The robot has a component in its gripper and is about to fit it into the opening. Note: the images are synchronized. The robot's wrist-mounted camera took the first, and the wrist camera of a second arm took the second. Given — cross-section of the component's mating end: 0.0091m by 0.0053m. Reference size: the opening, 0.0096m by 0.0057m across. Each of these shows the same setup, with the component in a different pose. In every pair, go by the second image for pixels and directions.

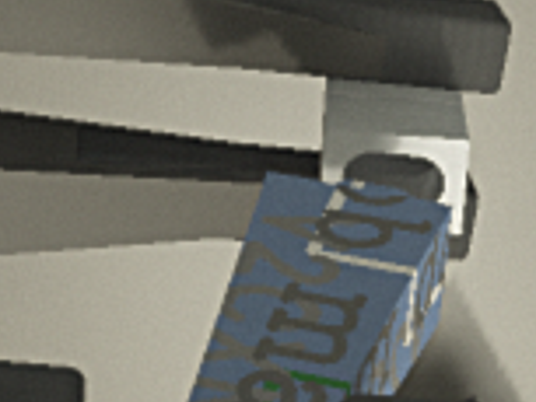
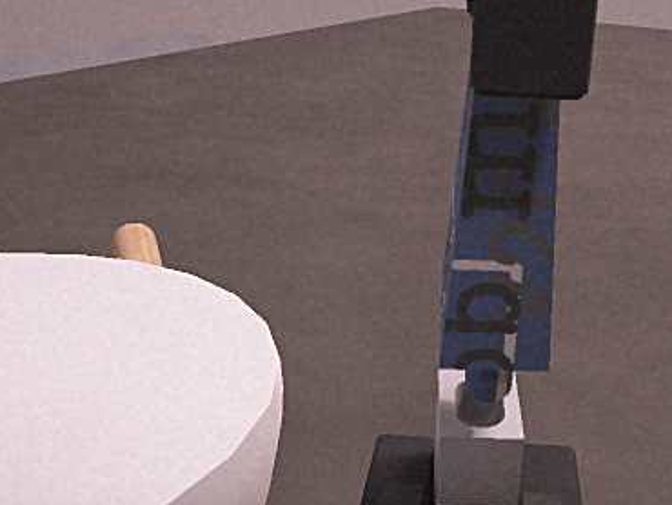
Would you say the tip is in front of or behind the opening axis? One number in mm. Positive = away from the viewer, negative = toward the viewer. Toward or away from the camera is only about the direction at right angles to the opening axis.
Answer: -2.0
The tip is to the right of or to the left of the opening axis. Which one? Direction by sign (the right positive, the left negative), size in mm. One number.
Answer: 0.7
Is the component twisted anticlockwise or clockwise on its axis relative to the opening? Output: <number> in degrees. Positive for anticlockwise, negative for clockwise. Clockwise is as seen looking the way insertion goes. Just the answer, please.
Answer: -2
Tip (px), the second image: (487, 373)
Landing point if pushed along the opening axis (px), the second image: (484, 413)

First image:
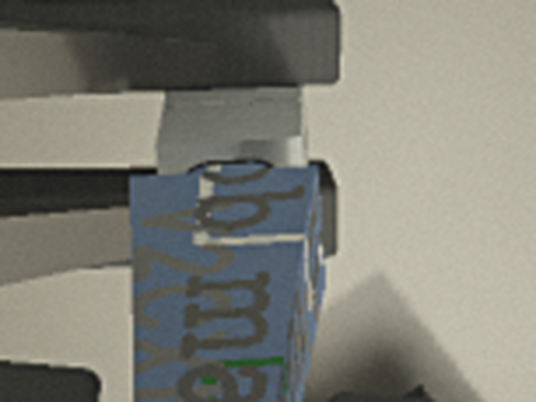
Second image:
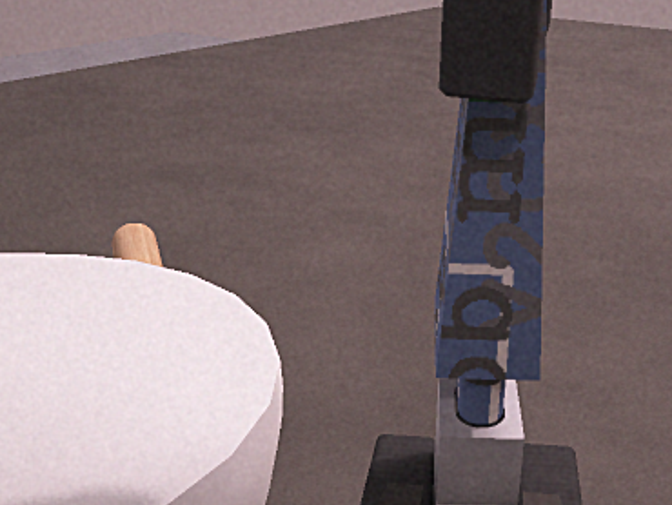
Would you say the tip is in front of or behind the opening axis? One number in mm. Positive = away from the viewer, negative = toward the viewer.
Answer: 0.0
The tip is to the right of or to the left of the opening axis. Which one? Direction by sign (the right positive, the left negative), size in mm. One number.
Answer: 0.0
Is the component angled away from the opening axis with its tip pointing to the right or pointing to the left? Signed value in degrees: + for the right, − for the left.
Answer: 0
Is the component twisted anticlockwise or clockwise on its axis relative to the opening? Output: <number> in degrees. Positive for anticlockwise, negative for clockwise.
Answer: 0
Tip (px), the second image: (479, 401)
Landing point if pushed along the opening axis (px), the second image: (479, 402)

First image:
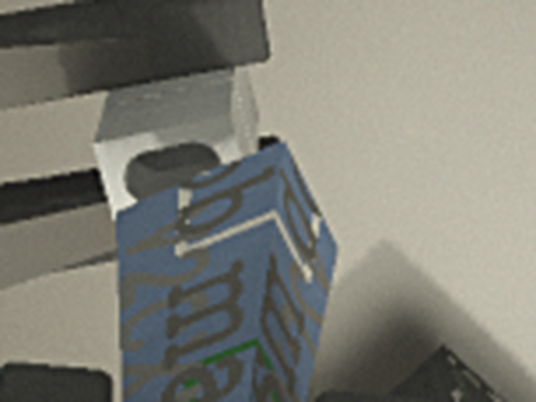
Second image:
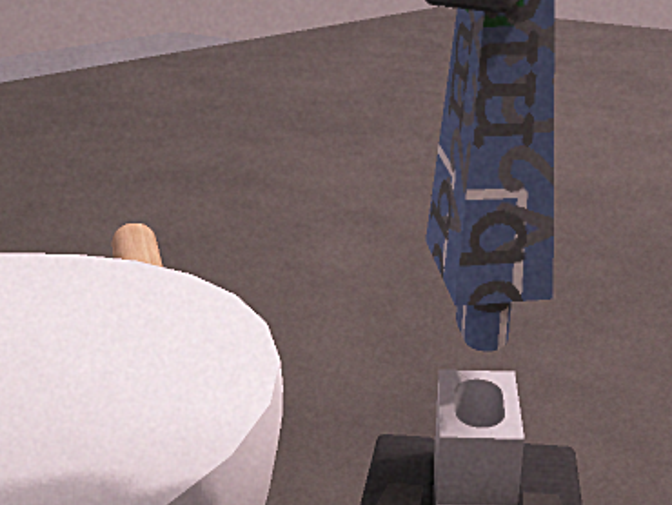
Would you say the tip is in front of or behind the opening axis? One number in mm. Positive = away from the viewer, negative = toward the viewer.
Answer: 5.7
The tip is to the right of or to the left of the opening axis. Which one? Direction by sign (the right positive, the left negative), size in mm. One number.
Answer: -0.4
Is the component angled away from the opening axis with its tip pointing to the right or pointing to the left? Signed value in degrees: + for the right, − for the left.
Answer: 0
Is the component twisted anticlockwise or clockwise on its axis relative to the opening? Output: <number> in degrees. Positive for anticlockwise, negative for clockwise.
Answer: 12
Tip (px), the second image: (481, 331)
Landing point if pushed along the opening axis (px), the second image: (478, 374)

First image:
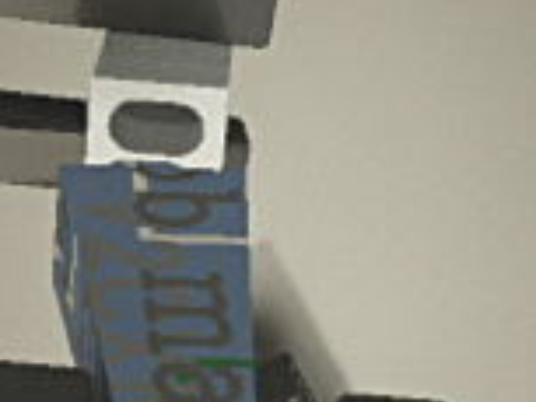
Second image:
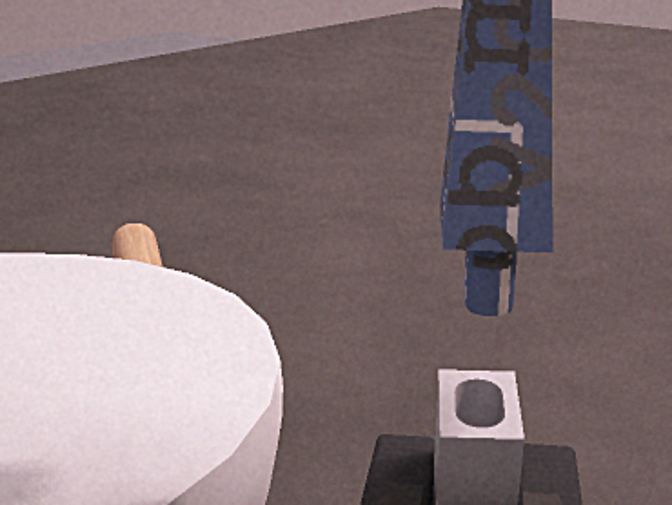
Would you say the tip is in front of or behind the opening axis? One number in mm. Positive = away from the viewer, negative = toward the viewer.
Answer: -0.2
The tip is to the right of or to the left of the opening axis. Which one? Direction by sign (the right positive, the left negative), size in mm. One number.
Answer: 0.1
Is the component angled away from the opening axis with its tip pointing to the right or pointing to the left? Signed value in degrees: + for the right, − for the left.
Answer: 1
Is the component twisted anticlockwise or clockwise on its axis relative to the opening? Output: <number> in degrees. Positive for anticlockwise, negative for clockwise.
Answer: 0
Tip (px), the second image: (488, 301)
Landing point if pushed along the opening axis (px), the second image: (480, 403)
